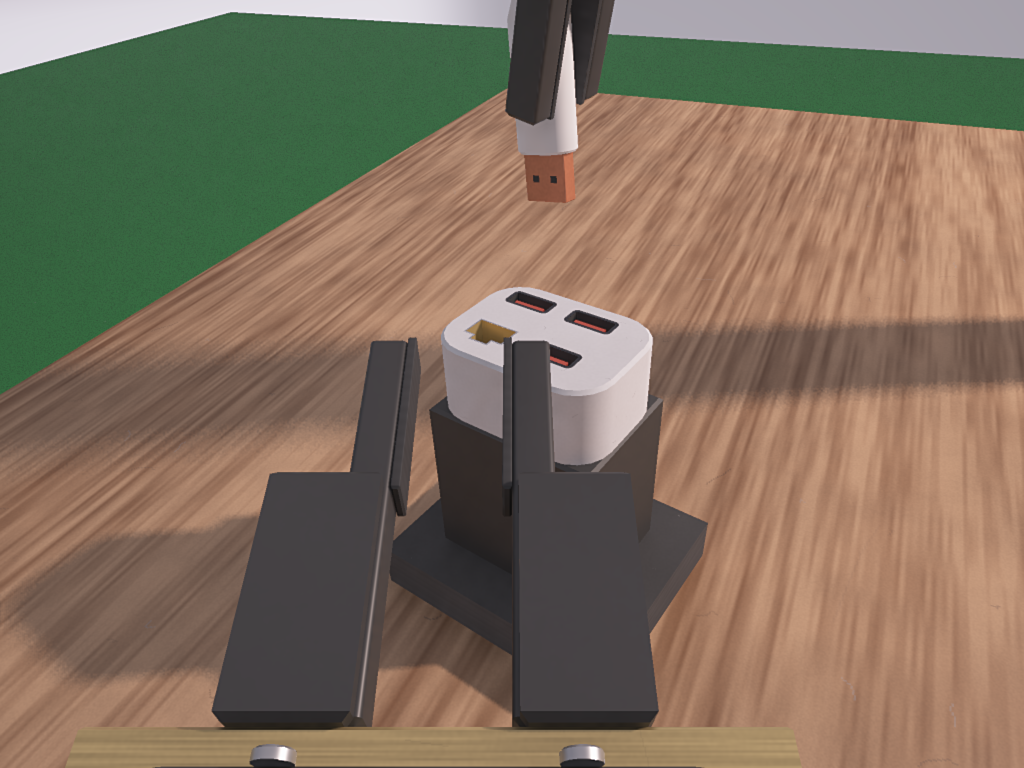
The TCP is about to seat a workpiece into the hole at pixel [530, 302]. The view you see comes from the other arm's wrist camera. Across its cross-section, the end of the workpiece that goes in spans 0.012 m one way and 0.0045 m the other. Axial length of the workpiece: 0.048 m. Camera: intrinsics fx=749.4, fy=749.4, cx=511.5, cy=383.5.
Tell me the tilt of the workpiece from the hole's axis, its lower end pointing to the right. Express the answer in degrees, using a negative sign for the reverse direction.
4
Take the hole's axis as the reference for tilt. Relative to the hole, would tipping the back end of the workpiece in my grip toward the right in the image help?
Yes
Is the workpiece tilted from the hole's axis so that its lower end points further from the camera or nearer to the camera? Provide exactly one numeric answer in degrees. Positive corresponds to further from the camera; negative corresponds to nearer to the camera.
-11
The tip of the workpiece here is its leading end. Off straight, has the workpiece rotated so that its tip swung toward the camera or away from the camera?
Toward the camera
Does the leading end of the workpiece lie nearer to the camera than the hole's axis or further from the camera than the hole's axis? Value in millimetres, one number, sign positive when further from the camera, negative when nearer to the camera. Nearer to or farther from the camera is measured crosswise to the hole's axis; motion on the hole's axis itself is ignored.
-6.9
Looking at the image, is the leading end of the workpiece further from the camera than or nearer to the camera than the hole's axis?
Nearer
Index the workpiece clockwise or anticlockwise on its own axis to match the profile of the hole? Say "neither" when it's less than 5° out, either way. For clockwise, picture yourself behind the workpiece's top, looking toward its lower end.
neither
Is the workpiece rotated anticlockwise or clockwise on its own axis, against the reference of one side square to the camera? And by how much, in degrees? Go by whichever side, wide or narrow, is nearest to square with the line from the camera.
Clockwise, 35°
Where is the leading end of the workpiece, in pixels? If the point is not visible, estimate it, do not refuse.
(551, 200)
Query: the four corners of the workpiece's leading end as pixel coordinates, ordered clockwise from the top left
(527, 200), (537, 197), (576, 199), (566, 203)
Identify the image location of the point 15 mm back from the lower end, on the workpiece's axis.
(547, 139)
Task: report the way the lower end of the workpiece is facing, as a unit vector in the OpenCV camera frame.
[0.09, 0.90, 0.43]
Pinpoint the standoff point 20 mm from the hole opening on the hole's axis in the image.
(529, 238)
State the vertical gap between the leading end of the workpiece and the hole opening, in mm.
33.8 mm
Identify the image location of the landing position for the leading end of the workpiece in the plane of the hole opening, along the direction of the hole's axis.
(552, 314)
